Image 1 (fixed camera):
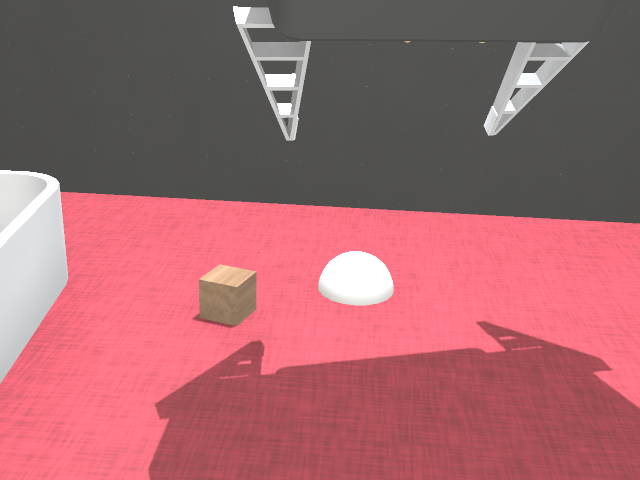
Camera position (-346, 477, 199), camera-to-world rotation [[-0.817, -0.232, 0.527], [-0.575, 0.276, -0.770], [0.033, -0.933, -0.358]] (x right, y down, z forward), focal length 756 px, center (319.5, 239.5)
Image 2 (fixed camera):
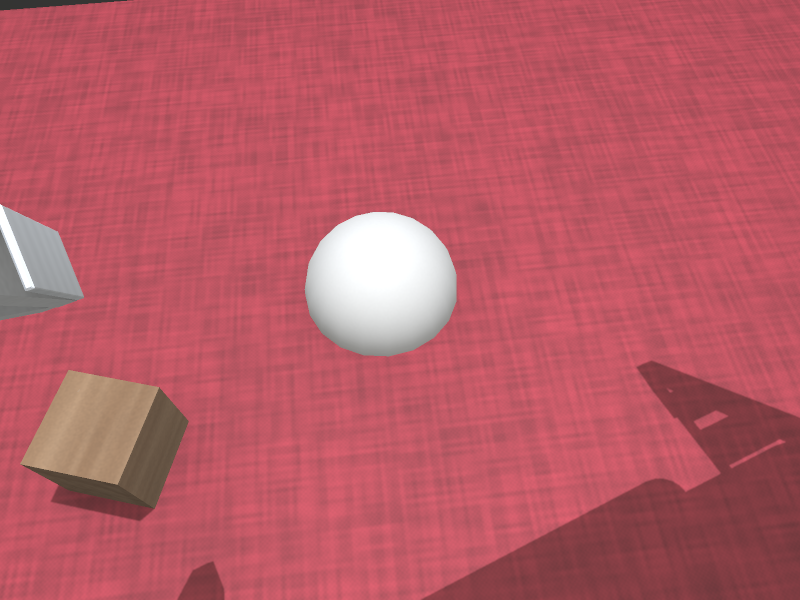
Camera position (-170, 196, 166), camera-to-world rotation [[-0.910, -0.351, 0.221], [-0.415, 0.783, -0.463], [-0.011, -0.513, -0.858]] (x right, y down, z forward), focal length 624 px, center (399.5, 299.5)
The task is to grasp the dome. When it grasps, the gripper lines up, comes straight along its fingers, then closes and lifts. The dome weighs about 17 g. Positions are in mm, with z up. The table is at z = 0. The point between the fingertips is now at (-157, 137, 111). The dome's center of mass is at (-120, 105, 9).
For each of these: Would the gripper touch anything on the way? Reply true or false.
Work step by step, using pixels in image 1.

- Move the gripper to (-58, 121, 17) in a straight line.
Path of the gripper's tip: (392, 132) to (263, 248)
Height above the table: 111 mm to 17 mm
Nothing is in the way.
Answer: false
